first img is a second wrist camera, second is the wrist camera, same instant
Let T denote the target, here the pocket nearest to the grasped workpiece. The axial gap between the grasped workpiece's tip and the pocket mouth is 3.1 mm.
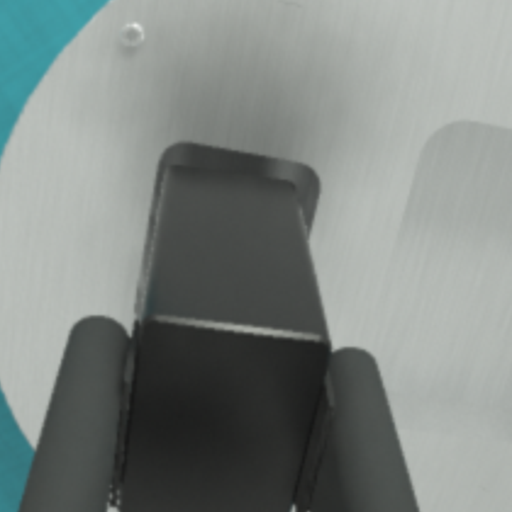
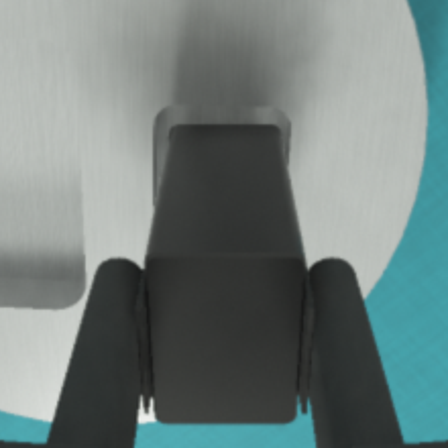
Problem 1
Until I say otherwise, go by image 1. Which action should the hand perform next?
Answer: Twist the grasped workpiece 2 degrees clockwise, as seen from its back end. Then push it straight in.
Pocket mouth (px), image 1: (224, 250)
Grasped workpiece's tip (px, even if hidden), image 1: (218, 256)
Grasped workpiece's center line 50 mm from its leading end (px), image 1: (218, 391)
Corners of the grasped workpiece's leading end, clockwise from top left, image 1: (168, 165), (295, 183), (264, 338), (147, 323)
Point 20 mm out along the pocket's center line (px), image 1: (222, 294)
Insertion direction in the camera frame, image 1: [0.03, -0.35, 0.94]
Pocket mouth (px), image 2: (220, 190)
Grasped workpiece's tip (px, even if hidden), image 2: (225, 195)
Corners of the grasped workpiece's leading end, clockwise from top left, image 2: (171, 125), (278, 125), (274, 259), (175, 259)
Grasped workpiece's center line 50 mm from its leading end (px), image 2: (225, 308)
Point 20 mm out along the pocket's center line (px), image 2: (222, 227)
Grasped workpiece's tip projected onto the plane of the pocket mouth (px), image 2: (224, 190)
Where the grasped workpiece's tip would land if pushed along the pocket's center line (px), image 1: (219, 250)
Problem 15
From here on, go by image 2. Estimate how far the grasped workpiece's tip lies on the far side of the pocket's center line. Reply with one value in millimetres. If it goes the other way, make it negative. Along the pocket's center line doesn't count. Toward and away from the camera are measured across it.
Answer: 0
